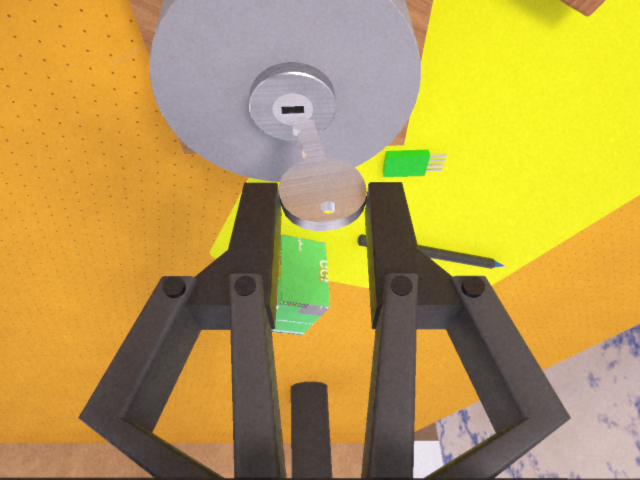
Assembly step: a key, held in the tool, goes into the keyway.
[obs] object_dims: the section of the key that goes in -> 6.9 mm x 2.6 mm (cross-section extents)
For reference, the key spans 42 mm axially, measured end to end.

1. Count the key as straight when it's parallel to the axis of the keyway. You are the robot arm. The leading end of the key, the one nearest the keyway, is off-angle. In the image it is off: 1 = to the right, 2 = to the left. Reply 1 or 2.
2
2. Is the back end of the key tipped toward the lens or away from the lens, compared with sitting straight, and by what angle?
Toward the lens, 4°
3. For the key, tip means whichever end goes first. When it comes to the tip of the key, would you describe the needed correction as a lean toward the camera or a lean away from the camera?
Toward
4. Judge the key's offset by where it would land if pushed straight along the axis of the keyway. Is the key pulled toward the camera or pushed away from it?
pulled
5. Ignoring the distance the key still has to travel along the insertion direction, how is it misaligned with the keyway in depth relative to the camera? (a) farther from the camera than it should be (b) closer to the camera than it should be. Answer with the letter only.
b
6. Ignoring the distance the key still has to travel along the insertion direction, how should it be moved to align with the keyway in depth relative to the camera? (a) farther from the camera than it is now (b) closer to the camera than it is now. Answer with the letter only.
a
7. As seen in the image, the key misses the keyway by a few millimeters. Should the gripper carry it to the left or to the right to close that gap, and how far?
To the left, 2.4 mm
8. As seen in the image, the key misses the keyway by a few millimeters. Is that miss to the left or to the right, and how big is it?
To the right, 2.4 mm
